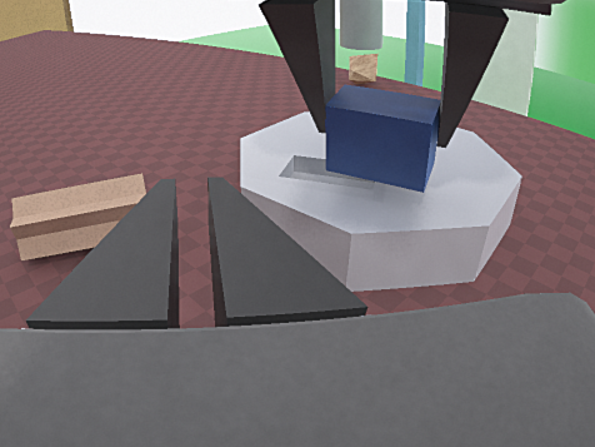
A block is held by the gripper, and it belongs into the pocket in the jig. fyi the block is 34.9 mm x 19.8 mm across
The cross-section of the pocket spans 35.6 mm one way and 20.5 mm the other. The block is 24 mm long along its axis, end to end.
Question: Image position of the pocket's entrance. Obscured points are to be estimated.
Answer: (330, 171)
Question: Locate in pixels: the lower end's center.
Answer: (381, 166)
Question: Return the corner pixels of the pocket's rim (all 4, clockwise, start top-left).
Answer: (293, 155), (379, 166), (372, 190), (278, 176)
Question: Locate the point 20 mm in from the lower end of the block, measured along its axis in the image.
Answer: (384, 114)
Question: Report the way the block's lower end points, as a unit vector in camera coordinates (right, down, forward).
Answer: [0.15, 0.80, 0.58]
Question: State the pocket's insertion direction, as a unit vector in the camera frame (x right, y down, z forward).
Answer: [0.09, 0.86, 0.49]
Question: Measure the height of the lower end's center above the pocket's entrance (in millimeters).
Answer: 8.4 mm
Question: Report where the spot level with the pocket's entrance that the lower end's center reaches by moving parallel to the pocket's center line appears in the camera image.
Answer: (379, 188)
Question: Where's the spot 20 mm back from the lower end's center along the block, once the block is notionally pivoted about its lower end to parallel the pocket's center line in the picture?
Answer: (385, 112)
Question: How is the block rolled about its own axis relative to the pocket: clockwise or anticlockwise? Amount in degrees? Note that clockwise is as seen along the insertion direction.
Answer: Clockwise, 8.4°
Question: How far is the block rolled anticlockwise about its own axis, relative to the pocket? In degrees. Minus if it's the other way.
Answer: -8.4
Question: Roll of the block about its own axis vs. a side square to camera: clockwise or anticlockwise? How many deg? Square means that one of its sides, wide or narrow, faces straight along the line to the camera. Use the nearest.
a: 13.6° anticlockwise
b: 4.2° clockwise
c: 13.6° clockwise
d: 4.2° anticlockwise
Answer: c
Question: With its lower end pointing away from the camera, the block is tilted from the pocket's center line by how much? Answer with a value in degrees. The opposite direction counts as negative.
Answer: 6.7
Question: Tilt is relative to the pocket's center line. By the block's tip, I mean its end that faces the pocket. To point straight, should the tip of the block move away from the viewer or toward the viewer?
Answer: toward
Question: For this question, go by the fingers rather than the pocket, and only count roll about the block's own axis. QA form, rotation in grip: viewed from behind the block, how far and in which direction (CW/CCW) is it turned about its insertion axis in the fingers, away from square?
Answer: 8.4° CW
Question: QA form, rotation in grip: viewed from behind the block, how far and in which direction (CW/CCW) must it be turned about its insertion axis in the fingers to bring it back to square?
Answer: 8.4° CCW
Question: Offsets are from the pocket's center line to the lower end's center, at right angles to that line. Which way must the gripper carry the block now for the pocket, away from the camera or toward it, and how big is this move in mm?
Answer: Away from the camera, 10.8 mm.
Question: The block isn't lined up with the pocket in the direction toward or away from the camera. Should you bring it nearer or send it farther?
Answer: Farther
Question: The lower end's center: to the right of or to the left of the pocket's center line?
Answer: Right
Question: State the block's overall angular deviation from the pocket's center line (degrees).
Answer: 6.9°
